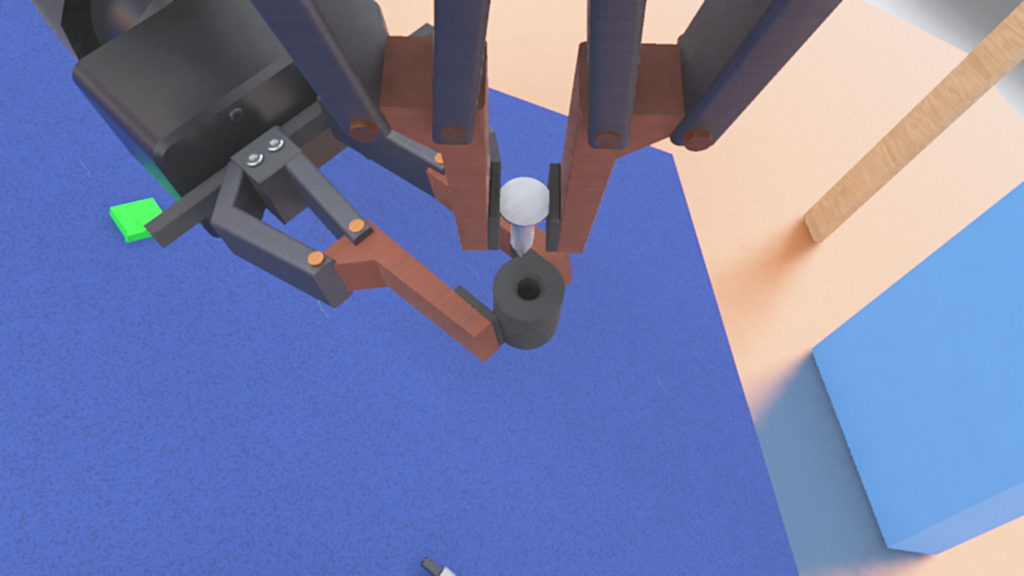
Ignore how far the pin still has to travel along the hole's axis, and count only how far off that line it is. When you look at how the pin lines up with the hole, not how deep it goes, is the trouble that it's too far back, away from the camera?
Yes
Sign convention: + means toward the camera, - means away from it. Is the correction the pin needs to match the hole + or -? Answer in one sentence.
The correction is +.
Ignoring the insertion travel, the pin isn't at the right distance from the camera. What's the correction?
Bring it closer to the camera.
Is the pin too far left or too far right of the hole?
left
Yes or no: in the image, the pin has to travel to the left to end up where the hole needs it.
No
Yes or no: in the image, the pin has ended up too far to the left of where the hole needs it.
Yes
